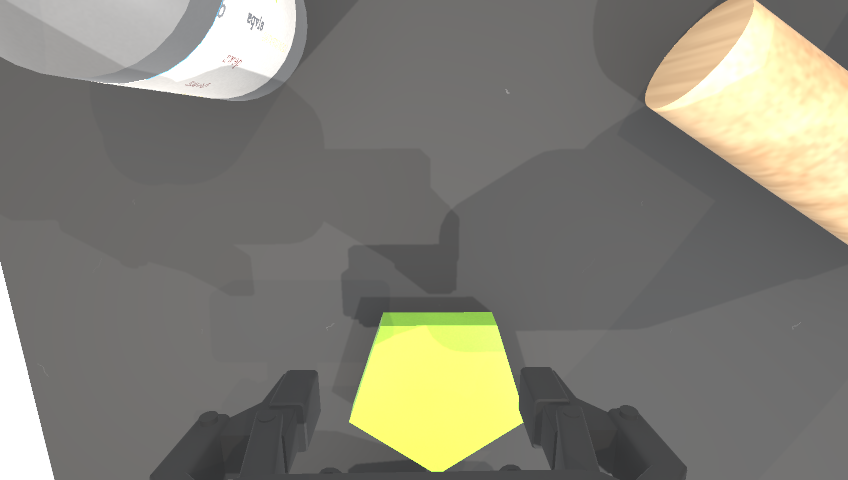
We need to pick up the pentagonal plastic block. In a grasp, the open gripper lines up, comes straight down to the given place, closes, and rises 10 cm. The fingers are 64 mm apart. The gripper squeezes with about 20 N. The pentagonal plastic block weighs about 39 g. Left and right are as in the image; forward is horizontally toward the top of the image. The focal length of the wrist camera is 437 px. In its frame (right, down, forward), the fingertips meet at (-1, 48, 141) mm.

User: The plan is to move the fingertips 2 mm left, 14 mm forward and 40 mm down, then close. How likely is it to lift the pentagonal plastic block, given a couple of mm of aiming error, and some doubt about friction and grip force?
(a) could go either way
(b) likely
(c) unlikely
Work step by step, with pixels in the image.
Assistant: Open fingertips: (334, 302) and (494, 300)
Their height above the table: 3 mm
Way in: clear.
The fingers overlap it by 10 mm from their tips.
They only catch its edge, so the first finger pushes it aside.
Answer: c

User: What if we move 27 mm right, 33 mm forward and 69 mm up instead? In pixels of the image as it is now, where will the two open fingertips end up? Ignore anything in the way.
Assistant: (385, 465) and (810, 459)

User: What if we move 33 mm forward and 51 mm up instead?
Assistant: (251, 399) and (590, 394)

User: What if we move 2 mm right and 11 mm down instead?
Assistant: (331, 373) and (516, 370)

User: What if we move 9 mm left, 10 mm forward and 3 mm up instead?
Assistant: (287, 371) and (495, 368)

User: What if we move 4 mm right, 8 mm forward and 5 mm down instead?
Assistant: (335, 359) and (530, 356)

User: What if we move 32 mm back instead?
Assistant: (325, 474) and (514, 471)
